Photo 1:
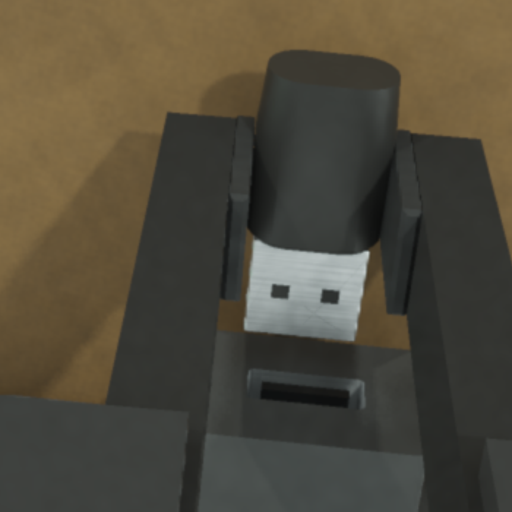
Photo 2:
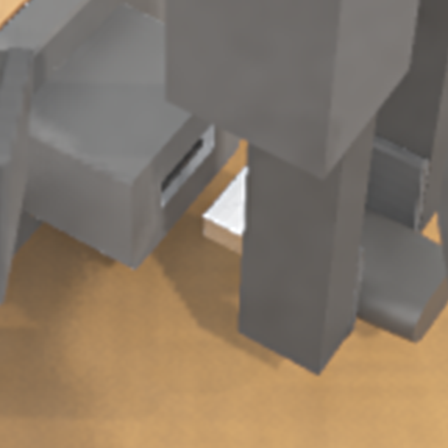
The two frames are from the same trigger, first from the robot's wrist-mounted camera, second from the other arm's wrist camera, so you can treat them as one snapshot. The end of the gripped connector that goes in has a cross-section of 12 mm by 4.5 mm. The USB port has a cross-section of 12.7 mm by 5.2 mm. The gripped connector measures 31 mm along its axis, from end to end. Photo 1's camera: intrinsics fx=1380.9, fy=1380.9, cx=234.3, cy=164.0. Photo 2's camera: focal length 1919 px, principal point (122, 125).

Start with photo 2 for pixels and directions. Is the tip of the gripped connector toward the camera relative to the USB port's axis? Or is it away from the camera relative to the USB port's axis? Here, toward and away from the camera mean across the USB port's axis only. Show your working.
Photo 2: tip at (229, 195), USB port at (188, 164)
Photo 1: tip at (299, 324), USB port at (306, 388)
Let g be the gap along the axis, d the offset away from photo 2's camera, and s the offset downward in photo 2
s ≈ 1.1 mm
In photo 2 it looks 6.5 mm out along the axis: 0.94 g + 0.35 d = 6.5
In photo 1 it looks -1.6 mm across the axis (right is positive): -0.62 d + 0.79 s = -1.6
Solving: g = 5.4 mm, d = 4.0 mm
=> Away

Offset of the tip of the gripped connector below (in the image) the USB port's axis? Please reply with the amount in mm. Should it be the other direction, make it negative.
1.1

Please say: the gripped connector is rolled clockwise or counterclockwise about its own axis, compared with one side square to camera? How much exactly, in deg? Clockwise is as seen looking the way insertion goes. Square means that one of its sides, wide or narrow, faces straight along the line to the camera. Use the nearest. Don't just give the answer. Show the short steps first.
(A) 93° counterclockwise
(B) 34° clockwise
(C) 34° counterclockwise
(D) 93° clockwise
Across its tip, its midline runs from (203, 225) to (254, 165)
Square to the camera, that would run from (208, 236) to (249, 154)
So it's rolled about 34° clockwise
=> B

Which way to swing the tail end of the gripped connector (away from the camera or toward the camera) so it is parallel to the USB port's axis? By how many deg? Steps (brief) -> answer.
If it were straight, the gripped connector would be seen about 71° from end-on
It's seen about 69° from end-on
Its tail end leans 71 - 69 = 2° toward the camera, so its tip points away from the camera
=> Away, 2°

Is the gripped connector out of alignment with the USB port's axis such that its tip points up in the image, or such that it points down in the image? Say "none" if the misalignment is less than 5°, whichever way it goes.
none

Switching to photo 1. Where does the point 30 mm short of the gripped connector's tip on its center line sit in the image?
(333, 78)

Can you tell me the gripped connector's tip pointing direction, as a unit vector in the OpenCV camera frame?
[-0.09, 0.86, 0.50]

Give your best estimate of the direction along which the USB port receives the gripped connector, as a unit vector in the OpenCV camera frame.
[-0.08, 0.88, 0.48]

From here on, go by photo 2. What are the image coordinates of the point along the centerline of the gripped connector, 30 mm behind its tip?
(432, 297)

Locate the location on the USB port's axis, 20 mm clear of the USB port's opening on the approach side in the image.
(321, 232)

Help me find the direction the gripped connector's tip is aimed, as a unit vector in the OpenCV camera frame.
[-0.82, -0.41, 0.41]

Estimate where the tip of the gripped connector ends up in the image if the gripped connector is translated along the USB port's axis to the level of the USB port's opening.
(193, 177)

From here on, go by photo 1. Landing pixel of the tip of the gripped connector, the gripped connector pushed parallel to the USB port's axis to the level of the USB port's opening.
(294, 365)

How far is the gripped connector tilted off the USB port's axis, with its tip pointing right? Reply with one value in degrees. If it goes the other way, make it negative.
-1

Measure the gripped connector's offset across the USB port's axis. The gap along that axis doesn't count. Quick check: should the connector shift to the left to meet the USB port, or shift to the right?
It should shift to the right.

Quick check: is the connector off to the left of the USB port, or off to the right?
It's off to the left.
